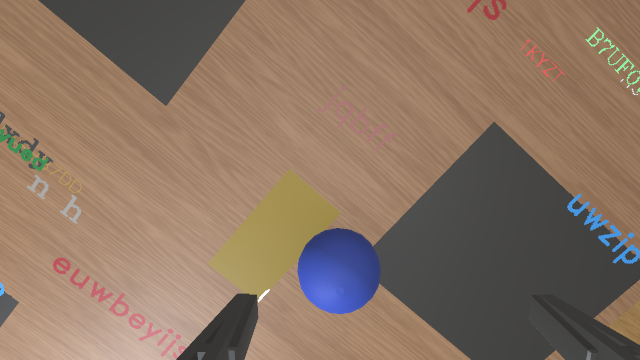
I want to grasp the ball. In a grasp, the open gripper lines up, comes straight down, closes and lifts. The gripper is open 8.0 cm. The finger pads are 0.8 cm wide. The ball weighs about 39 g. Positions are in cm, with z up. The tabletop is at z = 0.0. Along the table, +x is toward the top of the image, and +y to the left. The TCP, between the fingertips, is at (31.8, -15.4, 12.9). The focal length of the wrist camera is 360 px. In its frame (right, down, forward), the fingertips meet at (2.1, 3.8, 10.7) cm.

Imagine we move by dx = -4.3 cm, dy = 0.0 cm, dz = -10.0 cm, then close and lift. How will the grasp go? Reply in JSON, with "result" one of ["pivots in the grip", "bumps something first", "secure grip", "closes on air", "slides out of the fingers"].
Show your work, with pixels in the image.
Open fingertips: (292, 278) and (428, 278)
Their height above the table: 2.9 cm
Way in: clear.
The fingers overlap it by 2.1 cm from their tips.
Width at the pads: 4.7 cm
Once gripped, the pads press on it about 10° from head-on.
Weight: about 39 g
Center of mass: (338, 269), 0.3 cm horizontally from the middle of where it's gripped
The pads can hold that.
Answer: {"result": "secure grip"}
